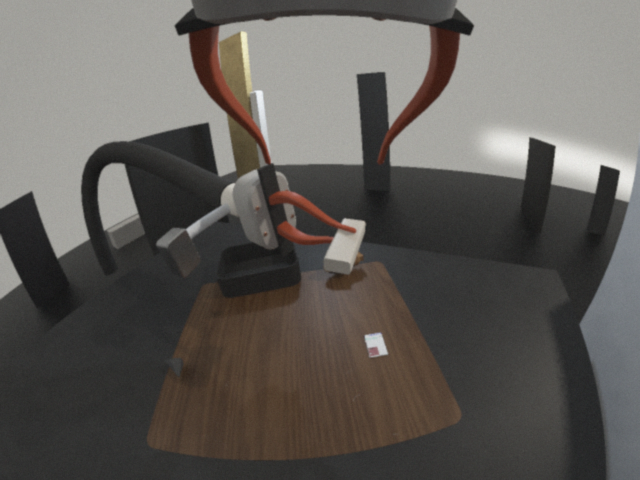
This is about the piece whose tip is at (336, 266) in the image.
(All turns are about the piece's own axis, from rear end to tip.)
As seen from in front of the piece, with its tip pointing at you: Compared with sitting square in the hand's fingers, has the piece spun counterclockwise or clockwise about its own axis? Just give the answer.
Clockwise

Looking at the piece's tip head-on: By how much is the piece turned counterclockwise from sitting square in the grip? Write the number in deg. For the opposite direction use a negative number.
-5
